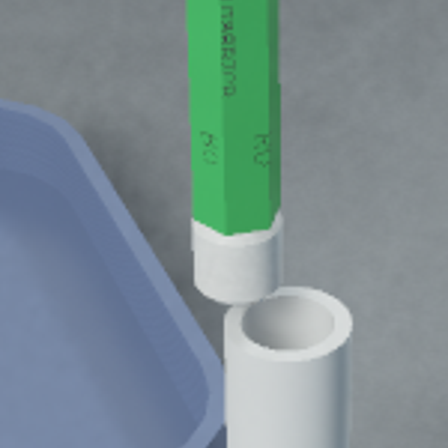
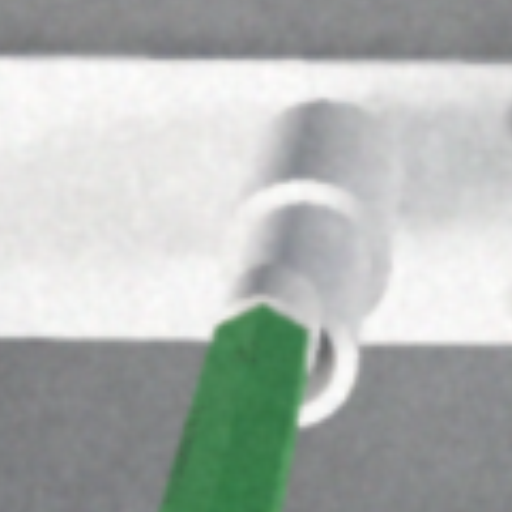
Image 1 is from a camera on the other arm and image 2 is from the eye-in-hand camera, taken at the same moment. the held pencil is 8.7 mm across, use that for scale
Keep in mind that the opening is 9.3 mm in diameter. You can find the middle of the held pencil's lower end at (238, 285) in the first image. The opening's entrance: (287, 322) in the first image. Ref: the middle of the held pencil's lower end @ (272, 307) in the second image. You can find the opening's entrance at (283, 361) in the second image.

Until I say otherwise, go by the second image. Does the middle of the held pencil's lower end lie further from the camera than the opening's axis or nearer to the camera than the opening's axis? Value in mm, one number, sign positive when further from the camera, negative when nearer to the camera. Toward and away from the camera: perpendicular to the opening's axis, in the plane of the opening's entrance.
-6
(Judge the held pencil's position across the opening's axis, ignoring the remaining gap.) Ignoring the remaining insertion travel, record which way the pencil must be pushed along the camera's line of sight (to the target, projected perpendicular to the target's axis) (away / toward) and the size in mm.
Away, 6 mm
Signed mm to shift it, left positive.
-2 mm
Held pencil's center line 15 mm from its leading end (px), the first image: (236, 155)
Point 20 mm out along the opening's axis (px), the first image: (287, 147)
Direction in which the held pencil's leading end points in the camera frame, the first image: [-0.01, 0.87, 0.50]
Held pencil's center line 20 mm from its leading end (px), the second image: (245, 417)
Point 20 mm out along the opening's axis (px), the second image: (258, 474)
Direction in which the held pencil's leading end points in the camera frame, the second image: [0.01, -0.26, 0.97]
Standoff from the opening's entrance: 2 mm
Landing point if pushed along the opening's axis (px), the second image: (274, 297)
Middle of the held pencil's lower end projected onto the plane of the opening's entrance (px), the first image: (239, 302)
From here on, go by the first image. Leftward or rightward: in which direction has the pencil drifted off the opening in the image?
Leftward
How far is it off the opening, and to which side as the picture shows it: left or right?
5 mm to the left
